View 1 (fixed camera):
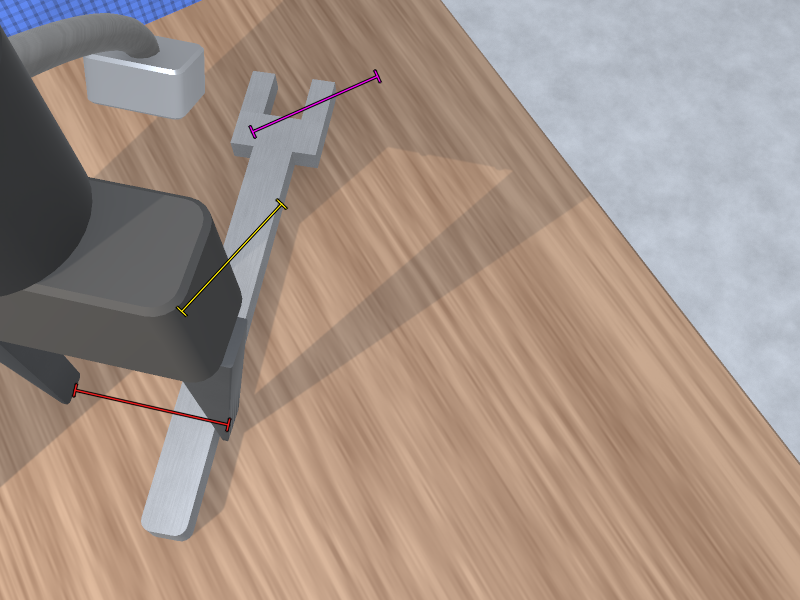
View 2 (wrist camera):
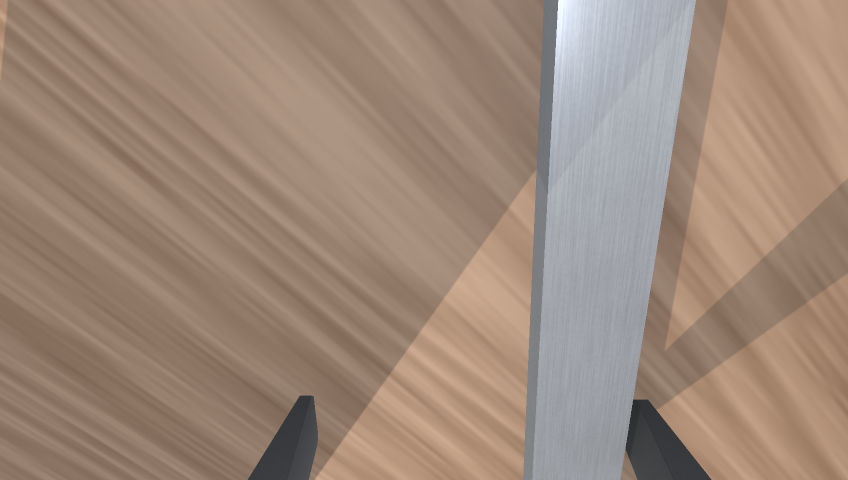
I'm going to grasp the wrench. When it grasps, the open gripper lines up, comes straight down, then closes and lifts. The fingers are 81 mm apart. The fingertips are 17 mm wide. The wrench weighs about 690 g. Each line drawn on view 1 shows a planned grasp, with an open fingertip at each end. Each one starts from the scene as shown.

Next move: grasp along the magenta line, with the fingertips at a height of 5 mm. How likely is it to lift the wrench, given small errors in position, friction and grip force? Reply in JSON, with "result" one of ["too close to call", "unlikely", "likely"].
{"result": "unlikely"}

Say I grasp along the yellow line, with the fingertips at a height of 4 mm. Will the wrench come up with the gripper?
No.
